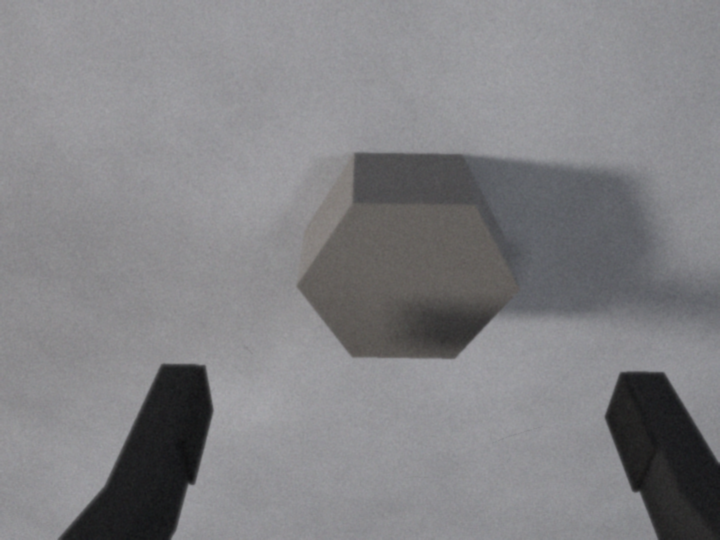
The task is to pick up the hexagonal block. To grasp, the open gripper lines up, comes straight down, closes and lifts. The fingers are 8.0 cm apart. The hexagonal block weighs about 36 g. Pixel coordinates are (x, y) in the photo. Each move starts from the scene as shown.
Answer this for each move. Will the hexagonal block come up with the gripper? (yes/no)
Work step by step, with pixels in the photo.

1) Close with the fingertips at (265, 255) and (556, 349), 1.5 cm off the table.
Way in: clear.
The fingers overlap it by 0.9 cm from their tips.
Width at the pads: 4.4 cm
Once gripped, the pads press on it head-on.
Weight: about 36 g
Center of mass: (405, 258), 1.0 cm horizontally from the middle of where it's gripped
The pads can hold that.
Answer: yes

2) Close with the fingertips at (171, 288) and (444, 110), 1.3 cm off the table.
Way in: clear.
The fingers overlap it by 1.0 cm from their tips.
They only catch its edge, so the first finger pushes it aside.
Answer: no

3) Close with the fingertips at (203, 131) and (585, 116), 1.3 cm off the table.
Way in: clear.
Between the pads: nothing. They close 0.6 cm to the side of it.
Answer: no

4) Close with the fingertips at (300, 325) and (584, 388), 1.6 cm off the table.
Way in: clear.
The fingers overlap it by 0.8 cm from their tips.
They only catch its edge, so the first finger pushes it aside.
Answer: no

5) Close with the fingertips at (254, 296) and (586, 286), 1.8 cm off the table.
Way in: clear.
The fingers overlap it by 0.6 cm from their tips.
Width at the pads: 4.9 cm
Once gripped, the pads press on it about 15° from head-on.
Weight: about 36 g
Center of mass: (405, 258), 0.6 cm horizontally from the middle of where it's gripped
The pads can hold that.
Answer: yes
